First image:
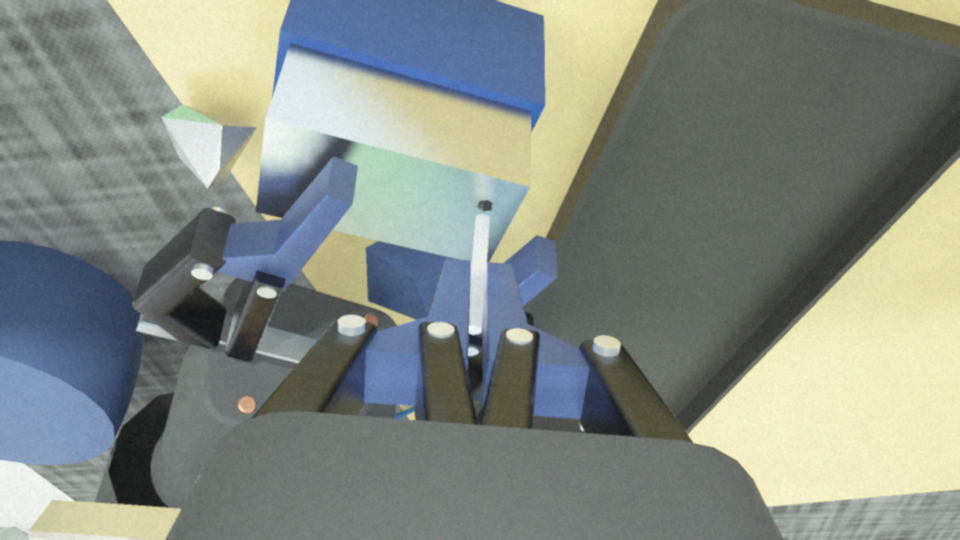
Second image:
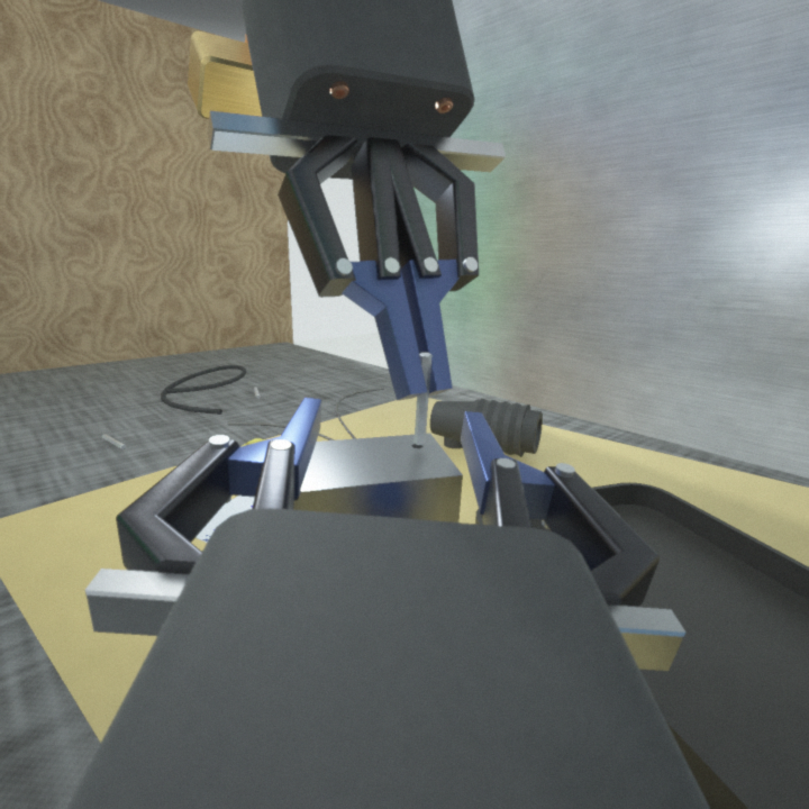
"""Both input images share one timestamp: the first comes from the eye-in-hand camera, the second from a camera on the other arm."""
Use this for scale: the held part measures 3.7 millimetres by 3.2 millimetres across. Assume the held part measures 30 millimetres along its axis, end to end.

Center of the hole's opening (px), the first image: x=485, y=205
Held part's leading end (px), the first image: x=482, y=218
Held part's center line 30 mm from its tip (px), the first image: x=473, y=330
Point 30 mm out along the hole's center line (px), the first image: x=479, y=313
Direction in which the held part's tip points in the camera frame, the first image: [0.06, -0.83, 0.56]
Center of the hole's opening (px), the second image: x=417, y=446
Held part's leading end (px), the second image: x=419, y=442
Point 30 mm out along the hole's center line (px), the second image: x=421, y=357
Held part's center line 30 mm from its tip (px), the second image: x=425, y=354
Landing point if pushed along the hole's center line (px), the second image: x=419, y=448
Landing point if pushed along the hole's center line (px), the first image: x=483, y=211

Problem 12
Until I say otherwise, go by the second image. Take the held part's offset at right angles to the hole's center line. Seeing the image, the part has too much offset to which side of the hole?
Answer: The right

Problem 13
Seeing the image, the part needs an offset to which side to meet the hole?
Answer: The left

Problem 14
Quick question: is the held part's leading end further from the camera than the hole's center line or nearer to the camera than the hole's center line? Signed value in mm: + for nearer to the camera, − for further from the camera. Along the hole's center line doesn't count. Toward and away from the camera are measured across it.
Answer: +2

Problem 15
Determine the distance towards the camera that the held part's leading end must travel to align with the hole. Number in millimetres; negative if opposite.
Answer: -2

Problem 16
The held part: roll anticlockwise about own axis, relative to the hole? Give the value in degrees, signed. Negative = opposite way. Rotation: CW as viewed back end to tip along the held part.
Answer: +13

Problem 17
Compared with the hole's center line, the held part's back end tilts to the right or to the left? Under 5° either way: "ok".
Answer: ok

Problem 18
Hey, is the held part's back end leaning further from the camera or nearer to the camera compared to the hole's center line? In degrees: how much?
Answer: Nearer, 3°

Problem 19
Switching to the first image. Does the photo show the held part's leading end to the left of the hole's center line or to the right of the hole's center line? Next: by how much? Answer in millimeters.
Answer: Left, 1 mm

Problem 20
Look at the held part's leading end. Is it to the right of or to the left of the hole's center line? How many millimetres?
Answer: Left, 1 mm
